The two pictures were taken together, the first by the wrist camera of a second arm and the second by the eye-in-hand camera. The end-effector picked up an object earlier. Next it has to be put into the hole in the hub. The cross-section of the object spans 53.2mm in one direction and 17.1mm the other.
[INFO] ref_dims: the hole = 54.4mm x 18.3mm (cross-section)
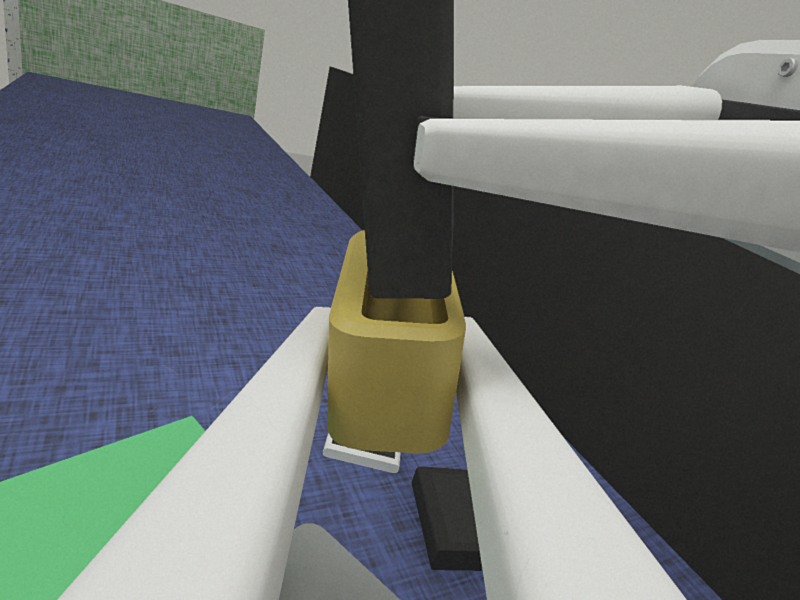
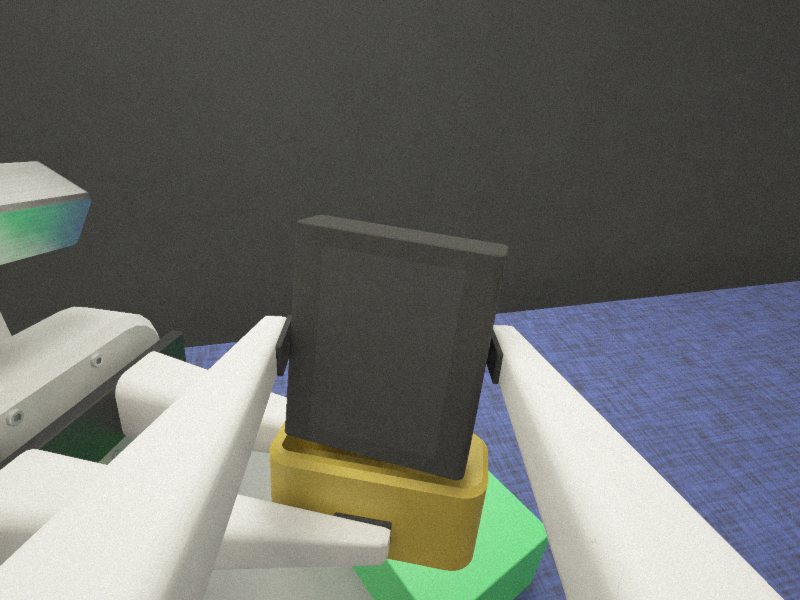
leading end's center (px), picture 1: (418, 255)
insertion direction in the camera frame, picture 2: [-0.08, 0.91, 0.41]
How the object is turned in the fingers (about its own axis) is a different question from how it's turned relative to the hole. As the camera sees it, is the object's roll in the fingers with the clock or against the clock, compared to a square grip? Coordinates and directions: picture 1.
with the clock
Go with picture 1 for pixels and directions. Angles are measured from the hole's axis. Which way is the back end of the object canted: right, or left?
It's canted left.
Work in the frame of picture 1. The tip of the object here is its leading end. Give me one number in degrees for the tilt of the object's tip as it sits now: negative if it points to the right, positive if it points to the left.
-7°
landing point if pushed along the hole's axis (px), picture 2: (376, 452)
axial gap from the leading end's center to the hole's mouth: 4 mm
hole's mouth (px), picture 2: (375, 444)
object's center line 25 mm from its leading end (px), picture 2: (387, 364)
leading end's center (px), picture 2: (377, 441)
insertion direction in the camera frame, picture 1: [-0.08, 0.90, 0.43]
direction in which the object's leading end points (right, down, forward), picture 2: [-0.12, 0.95, 0.30]
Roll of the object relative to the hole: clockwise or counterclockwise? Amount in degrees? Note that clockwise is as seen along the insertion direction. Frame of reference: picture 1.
clockwise, 6°
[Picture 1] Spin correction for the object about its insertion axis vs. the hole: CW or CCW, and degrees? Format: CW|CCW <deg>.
CCW 6
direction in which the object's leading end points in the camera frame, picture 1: [0.04, 0.91, 0.41]
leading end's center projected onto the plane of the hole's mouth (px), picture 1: (416, 270)
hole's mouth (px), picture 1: (403, 271)
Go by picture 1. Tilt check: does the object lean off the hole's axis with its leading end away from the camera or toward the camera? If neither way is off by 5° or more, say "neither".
neither
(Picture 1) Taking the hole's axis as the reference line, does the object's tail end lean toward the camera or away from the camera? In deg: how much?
away, 1°
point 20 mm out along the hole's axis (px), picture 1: (410, 192)
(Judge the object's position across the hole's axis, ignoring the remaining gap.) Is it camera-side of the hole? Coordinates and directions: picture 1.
No.
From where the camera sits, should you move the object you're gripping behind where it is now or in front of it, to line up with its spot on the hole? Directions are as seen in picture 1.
In front
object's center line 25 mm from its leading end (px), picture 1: (415, 152)
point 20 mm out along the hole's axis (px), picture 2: (379, 389)
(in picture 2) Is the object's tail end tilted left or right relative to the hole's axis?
right
